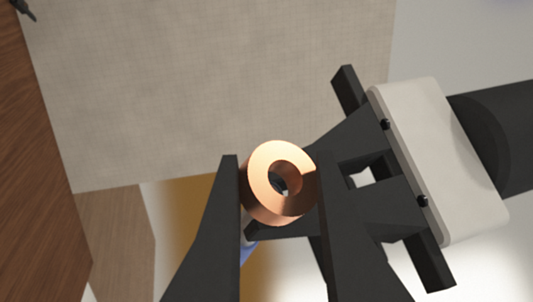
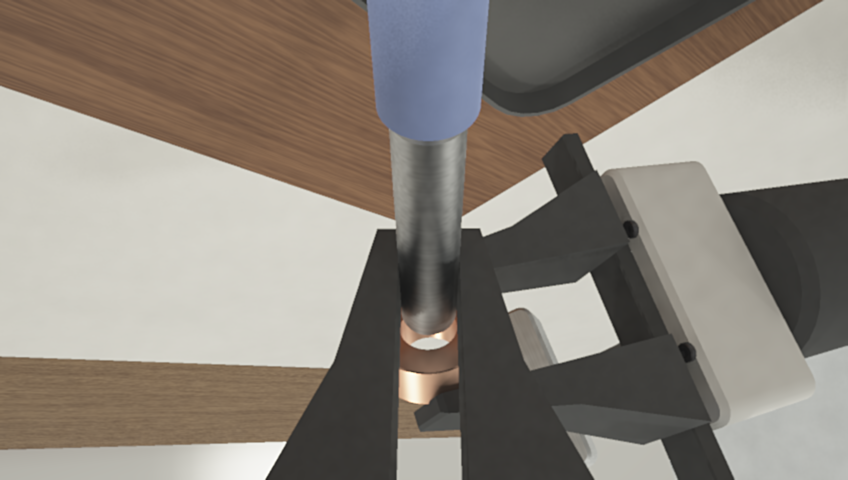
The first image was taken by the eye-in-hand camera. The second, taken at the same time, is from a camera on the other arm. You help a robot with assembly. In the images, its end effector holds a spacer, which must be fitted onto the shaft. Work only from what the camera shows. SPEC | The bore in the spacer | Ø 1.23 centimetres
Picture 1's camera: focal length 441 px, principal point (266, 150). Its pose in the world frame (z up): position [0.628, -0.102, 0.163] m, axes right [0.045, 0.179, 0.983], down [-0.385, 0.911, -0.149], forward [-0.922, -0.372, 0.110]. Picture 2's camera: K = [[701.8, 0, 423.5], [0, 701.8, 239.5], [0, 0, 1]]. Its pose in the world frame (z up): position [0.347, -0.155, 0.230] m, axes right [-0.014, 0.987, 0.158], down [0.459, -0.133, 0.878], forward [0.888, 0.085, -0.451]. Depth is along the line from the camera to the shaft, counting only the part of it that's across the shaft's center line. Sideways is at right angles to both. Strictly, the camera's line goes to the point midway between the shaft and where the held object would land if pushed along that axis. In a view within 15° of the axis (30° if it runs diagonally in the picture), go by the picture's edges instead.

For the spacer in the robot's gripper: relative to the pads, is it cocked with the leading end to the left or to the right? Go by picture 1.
left
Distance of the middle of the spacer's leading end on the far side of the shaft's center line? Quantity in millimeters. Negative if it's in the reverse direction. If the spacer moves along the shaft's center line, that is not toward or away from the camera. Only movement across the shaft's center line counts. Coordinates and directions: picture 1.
0.0
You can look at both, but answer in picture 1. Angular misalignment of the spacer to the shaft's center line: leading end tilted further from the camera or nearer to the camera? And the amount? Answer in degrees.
nearer, 10 deg
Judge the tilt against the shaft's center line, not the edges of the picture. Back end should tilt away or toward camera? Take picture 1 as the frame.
toward
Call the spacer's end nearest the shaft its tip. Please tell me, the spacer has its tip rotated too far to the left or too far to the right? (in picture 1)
Too far to the left.
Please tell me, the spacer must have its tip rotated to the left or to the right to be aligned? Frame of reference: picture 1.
To the right.
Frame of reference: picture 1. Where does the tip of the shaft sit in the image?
(268, 194)
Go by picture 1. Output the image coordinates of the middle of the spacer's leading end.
(271, 188)
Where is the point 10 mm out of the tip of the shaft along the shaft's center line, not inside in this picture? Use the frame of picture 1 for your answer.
(274, 184)
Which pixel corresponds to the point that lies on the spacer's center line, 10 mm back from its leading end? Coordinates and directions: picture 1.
(285, 177)
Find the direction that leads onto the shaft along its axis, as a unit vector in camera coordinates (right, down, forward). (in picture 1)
[-0.18, 0.40, 0.90]
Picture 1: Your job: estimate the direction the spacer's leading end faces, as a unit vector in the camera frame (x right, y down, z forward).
[-0.42, 0.41, 0.81]
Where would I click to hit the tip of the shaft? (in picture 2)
(428, 315)
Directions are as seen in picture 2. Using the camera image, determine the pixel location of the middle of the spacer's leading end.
(428, 327)
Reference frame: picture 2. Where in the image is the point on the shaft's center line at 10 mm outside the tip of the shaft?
(428, 337)
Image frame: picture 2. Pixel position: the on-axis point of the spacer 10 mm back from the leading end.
(430, 358)
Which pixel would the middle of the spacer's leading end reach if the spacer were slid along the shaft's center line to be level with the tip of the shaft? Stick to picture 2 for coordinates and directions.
(428, 315)
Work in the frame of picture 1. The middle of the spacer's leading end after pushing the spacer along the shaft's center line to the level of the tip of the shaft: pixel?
(268, 193)
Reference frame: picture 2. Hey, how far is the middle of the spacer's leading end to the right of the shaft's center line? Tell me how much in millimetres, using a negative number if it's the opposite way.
-0.1
